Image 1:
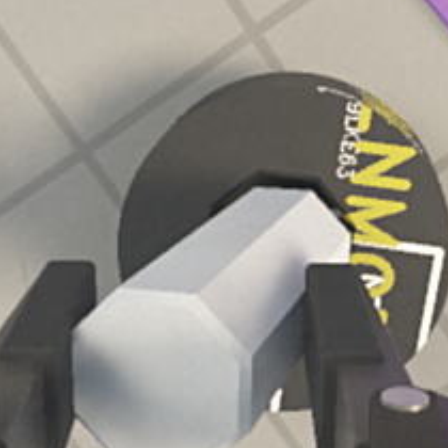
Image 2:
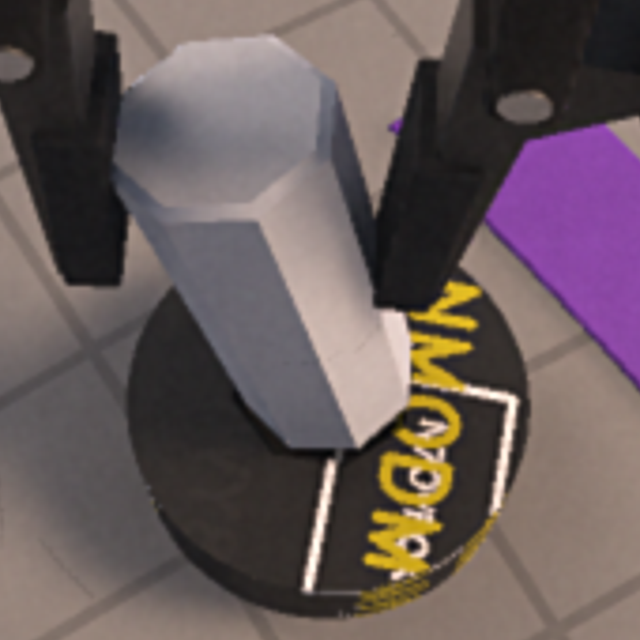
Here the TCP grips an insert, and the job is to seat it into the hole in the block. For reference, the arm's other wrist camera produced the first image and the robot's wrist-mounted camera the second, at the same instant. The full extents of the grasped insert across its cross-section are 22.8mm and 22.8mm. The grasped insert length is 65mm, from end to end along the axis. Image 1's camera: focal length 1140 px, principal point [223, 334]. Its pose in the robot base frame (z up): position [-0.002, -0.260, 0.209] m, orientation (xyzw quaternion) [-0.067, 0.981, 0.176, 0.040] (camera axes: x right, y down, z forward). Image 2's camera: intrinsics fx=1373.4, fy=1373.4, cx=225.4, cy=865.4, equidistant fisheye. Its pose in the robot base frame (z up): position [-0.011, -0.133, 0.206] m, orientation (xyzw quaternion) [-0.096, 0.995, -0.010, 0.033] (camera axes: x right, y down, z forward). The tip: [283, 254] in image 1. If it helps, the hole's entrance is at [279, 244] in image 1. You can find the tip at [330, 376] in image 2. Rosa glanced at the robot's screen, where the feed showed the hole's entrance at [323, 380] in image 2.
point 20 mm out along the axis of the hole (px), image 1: [271, 278]
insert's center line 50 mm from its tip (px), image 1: [193, 347]
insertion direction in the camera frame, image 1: [0.10, -0.34, 0.94]
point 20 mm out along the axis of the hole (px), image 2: [324, 324]
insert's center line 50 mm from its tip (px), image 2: [250, 195]
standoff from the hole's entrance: 3.9 mm
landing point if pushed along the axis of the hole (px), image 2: [330, 386]
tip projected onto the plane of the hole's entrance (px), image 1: [284, 248]
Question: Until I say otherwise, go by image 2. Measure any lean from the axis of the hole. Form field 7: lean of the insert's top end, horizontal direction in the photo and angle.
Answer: Left, 10°
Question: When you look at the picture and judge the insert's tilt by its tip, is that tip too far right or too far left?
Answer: The tip is too far right.
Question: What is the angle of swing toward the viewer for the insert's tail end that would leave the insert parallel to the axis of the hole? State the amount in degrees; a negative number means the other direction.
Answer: 2
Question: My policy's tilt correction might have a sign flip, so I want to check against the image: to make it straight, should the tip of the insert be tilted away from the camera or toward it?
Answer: The tip should be tilted away from the camera.
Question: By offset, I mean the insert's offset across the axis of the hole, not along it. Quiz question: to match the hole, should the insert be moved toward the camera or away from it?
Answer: Away from it
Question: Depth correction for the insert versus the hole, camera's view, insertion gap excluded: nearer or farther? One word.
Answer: farther
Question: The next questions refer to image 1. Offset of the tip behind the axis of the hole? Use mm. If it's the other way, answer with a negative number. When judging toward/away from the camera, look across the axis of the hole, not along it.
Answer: 0.6
